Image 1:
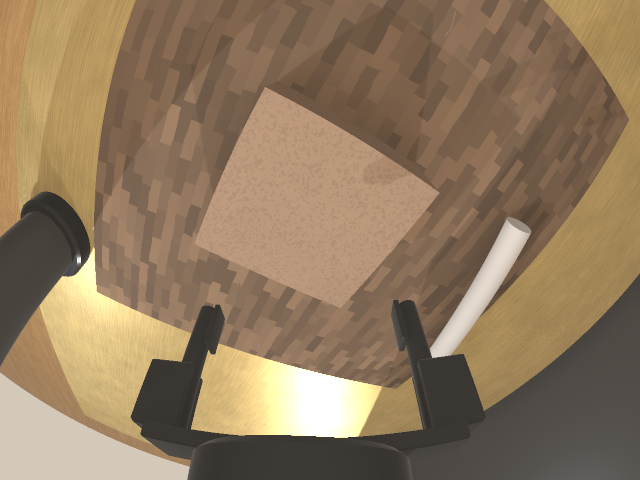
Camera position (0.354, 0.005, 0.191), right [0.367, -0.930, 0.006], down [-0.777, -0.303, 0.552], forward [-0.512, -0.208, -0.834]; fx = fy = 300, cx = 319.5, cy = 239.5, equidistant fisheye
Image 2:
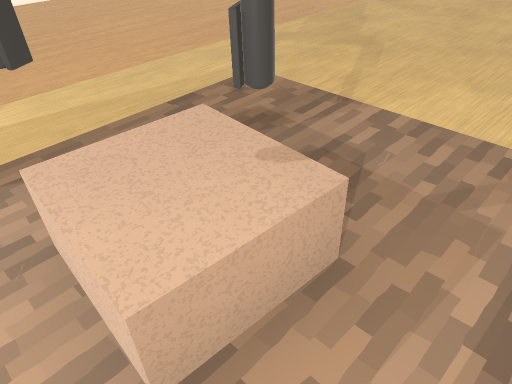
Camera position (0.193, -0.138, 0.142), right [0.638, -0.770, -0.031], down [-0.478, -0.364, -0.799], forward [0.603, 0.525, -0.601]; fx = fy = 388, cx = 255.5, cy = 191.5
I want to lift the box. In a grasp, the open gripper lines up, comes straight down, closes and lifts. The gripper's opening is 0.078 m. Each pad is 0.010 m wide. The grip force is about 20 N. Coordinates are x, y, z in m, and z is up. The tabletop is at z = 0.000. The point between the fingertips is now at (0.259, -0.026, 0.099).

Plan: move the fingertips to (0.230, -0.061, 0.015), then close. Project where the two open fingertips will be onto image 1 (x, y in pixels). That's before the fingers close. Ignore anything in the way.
(288, 266) and (391, 262)

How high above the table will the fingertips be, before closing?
0.015 m

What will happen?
A finger catches its edge, and pushes it aside.

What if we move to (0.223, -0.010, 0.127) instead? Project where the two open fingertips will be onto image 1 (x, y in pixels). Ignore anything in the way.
(171, 384) and (329, 393)

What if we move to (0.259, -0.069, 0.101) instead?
(308, 337) and (460, 325)

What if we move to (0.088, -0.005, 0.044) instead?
(191, 369) and (266, 373)

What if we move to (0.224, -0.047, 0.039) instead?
(263, 287) and (375, 283)

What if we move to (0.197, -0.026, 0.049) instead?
(225, 314) and (333, 313)

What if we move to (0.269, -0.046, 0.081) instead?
(272, 282) and (426, 275)

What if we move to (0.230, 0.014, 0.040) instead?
(181, 256) and (294, 252)

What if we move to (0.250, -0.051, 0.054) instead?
(278, 277) and (405, 271)
